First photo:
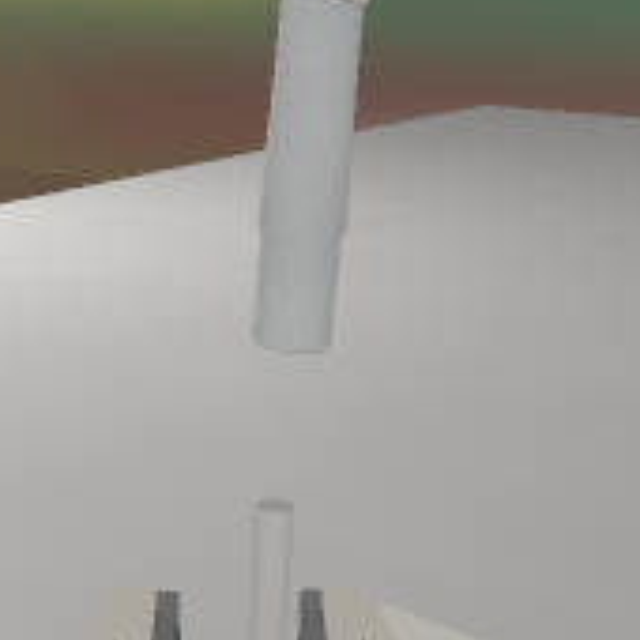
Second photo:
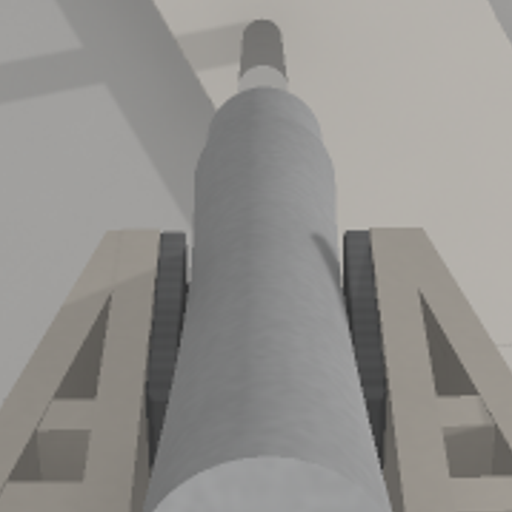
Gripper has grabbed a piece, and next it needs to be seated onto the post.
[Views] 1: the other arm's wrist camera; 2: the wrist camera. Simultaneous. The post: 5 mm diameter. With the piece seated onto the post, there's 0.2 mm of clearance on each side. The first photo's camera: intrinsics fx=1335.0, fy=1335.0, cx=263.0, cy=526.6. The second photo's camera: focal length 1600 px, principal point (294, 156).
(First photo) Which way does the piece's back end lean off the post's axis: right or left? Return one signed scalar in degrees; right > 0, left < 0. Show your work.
Leading end at (290, 344)
30 mm back along its center line: (313, 98)
If it were straight, that would be at (302, 97)
The difference has a component of 11.7 px right
At about 8.42 px/mm, that's 11.7 / 8.42 = 1.4 mm
Its back end leans asin(1.4 / 30) = 3° that way, so its leading end points left
So: 3

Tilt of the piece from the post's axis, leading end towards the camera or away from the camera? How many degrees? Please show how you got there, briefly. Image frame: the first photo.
If it were straight, the piece would be seen about 75° from end-on
It's seen about 76° from end-on
Its back end leans 76 - 75 = 1° away from the camera, so its leading end points towards the camera
So: towards, 1°

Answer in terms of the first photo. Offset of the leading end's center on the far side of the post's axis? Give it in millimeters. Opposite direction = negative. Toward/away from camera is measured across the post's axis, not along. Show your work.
Leading end at (290, 344), post at (274, 505)
Gap along the axis ≈ 21.9 mm
Pushed straight on, it lands at (283, 504)
Its miss has a component of 1.5 px away from the camera
Scale that way ≈ 2.76 px/mm
Offset = 1.5 / 2.76 = 0.5 mm
So: 0.5
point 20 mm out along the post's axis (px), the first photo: (280, 359)
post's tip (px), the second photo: (263, 90)
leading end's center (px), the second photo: (264, 142)
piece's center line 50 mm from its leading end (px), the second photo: (266, 340)
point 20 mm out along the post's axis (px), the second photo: (263, 123)
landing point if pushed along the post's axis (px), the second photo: (263, 103)

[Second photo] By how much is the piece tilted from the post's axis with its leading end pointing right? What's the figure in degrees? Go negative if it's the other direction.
0

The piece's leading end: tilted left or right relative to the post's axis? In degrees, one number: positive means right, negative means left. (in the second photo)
0
